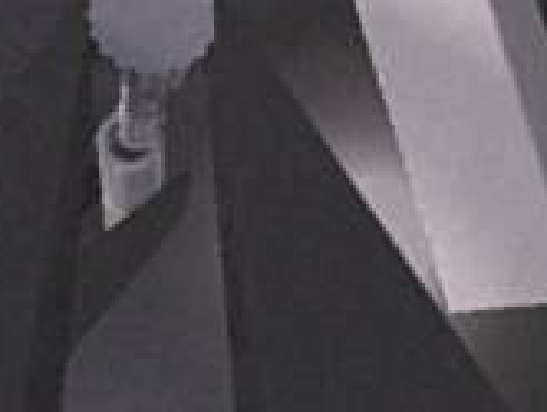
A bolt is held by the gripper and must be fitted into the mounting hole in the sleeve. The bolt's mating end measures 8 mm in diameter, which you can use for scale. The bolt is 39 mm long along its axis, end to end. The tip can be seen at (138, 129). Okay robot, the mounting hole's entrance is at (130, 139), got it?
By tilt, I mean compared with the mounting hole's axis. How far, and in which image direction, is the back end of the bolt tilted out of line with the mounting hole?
3.3° to the right
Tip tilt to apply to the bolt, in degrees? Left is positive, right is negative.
-3.3°
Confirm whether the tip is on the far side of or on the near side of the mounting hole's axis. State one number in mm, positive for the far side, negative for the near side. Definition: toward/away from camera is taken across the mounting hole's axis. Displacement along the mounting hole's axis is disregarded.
-0.4
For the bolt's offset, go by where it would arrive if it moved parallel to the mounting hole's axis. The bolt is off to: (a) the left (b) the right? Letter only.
b
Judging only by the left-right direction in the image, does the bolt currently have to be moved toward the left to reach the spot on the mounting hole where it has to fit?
Yes
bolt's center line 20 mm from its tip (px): (145, 76)
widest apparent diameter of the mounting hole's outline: 47 px
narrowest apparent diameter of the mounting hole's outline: 44 px
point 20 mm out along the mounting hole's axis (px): (129, 88)
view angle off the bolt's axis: 24.6°
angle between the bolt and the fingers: 54.4°
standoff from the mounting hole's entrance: 5.0 mm
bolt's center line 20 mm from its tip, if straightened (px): (138, 77)
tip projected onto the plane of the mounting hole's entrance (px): (138, 141)
